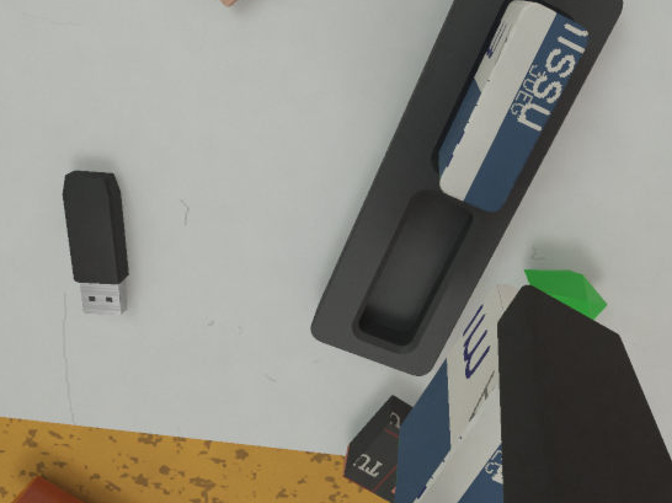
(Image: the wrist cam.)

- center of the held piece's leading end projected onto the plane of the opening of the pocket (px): [465, 296]
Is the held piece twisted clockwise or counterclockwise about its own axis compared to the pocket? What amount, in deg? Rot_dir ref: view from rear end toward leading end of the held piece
5° clockwise
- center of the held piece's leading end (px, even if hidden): [474, 373]
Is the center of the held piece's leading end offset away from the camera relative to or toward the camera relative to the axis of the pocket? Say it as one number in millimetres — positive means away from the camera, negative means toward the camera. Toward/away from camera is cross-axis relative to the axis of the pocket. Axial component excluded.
8.1
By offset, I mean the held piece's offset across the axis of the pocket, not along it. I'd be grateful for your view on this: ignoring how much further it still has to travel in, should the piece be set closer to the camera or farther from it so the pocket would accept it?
closer
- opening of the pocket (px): [414, 275]
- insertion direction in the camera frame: [-0.07, -0.35, 0.93]
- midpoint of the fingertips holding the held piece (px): [476, 443]
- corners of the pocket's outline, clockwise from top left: [421, 191], [477, 215], [407, 352], [354, 332]
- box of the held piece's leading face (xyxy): [398, 281, 555, 455]
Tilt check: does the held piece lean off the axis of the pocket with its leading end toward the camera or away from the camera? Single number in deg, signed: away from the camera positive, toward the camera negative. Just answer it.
0
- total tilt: 0°
